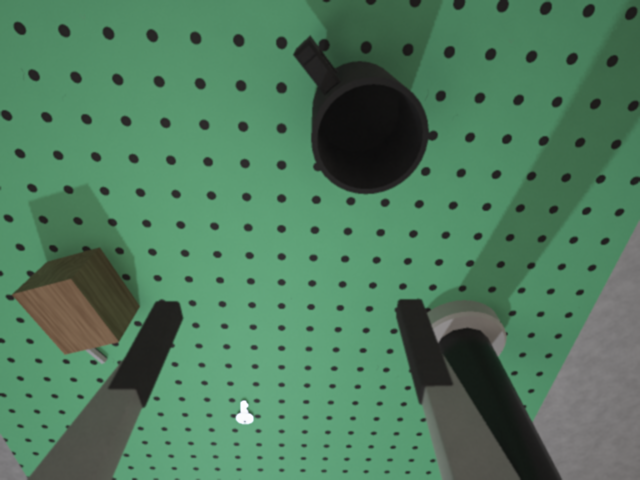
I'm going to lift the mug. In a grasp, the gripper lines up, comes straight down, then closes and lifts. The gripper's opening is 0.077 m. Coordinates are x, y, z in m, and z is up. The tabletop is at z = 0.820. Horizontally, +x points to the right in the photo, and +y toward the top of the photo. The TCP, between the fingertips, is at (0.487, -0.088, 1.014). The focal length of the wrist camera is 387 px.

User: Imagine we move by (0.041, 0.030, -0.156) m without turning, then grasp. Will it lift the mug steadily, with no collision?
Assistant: Yes.
